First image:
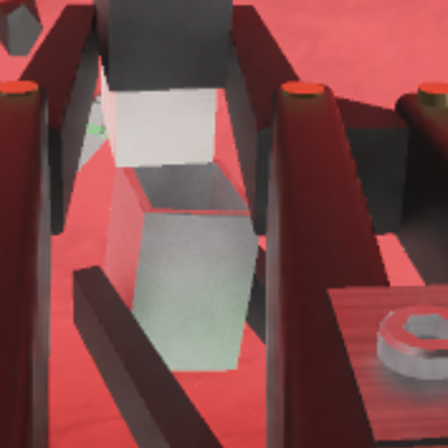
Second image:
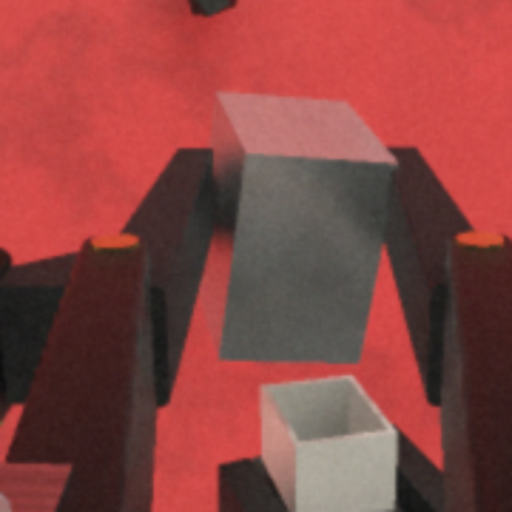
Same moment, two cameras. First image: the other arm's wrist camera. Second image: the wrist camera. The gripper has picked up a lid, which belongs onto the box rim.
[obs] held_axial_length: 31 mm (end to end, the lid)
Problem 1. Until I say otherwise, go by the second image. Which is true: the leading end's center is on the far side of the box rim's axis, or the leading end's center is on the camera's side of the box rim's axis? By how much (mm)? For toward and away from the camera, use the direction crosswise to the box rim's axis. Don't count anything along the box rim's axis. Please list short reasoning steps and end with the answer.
The second image: leading end at (271, 317), box rim at (325, 408)
The first image: leading end at (186, 183), box rim at (154, 132)
Let g be the gap along the axis, d the offset away from the second image's camera, and s the offset to the right in the second image
s ≈ -8.3 mm
In the second image it looks 13.8 mm out along the axis: 0.9 g + 0.43 d + 0.01 s = 13.8
In the first image it looks 9.0 mm out along the axis: 0.89 g - 0.42 d + 0.19 s = 9.0
Solving: g = 13.6 mm, d = 3.7 mm
=> 3.7 mm to the far side
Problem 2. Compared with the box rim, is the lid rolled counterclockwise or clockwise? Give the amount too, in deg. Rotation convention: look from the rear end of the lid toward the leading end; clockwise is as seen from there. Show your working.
Across its leading end, its midline runs from (204, 315) to (336, 319)
Matched to the box rim, that would run from (204, 316) to (335, 318)
So it's rolled about 2° clockwise
=> 2° clockwise
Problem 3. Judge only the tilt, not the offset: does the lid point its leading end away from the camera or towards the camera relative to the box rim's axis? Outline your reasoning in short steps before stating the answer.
If it were straight, the lid would be seen about 69° from end-on
It's seen about 63° from end-on
Its rear end leans 69 - 63 = 6° towards the camera, so its leading end points away from the camera
=> away
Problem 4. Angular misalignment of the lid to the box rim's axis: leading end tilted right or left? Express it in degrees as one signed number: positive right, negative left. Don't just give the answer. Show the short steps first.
Leading end at (271, 317)
30 mm back along its center line: (300, 132)
If it were straight, that would be at (268, 124)
The difference has a component of 31.8 px right
At about 6.95 px/mm, that's 31.8 / 6.95 = 4.6 mm
Its rear end leans asin(4.6 / 30) = 9° that way, so its leading end points left
=> -9
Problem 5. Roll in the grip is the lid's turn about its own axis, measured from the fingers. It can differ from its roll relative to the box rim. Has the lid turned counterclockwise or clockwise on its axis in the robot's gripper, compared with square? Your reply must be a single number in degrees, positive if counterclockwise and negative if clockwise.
12
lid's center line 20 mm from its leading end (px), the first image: (172, 282)
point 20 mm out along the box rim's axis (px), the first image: (151, 232)
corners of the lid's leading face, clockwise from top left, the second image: (192, 275), (316, 280), (359, 364), (217, 362)
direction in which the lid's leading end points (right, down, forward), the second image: [-0.14, 0.92, 0.37]
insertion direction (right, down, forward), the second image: [0.01, 0.97, 0.26]
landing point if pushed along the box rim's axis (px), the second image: (272, 398)
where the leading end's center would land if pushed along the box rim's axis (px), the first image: (189, 115)
